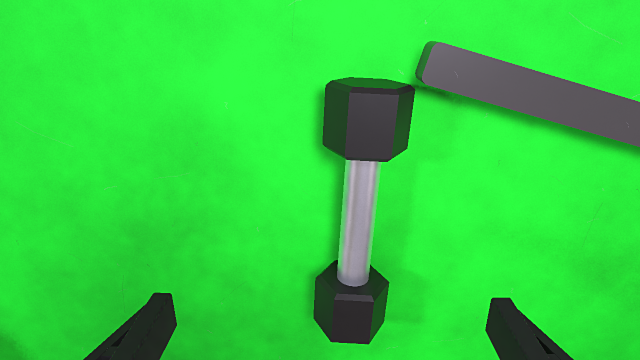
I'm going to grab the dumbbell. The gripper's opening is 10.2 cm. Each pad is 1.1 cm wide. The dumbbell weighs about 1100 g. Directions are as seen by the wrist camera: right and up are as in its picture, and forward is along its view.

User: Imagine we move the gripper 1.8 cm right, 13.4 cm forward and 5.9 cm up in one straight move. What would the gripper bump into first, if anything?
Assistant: Nothing

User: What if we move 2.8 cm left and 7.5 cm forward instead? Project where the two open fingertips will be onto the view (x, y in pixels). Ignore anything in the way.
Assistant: (172, 262) and (370, 264)

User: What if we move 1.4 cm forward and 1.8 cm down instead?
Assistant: (189, 347) and (470, 351)

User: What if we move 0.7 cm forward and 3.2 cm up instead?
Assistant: (182, 210) and (478, 212)

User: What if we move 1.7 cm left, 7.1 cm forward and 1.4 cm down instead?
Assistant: (192, 291) and (394, 294)
